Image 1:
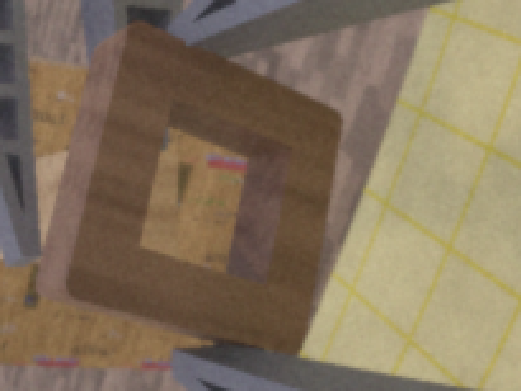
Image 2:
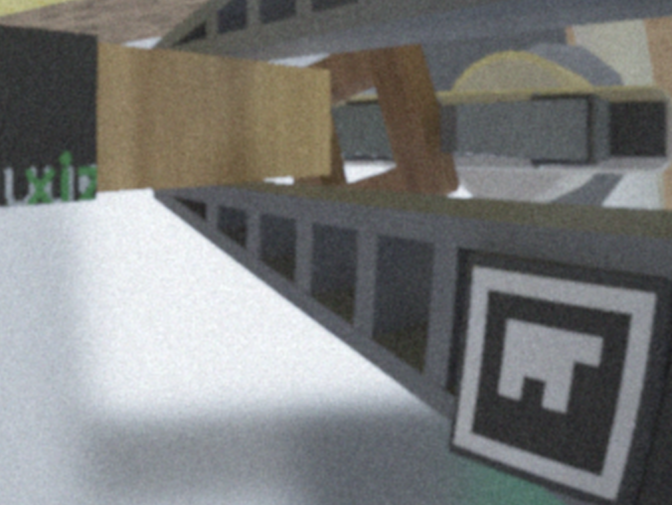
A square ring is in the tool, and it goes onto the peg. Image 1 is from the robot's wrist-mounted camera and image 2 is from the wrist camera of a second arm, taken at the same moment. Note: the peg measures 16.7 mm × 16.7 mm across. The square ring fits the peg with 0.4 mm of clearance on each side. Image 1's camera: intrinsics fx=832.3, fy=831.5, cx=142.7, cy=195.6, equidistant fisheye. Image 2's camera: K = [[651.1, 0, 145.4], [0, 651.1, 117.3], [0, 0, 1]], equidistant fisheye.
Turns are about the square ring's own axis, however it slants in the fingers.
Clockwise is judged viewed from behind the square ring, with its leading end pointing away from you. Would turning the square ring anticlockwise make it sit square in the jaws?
Yes
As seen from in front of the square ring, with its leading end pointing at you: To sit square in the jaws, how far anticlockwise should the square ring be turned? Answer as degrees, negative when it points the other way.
-17.2
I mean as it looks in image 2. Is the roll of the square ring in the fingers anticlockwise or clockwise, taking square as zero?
Anticlockwise
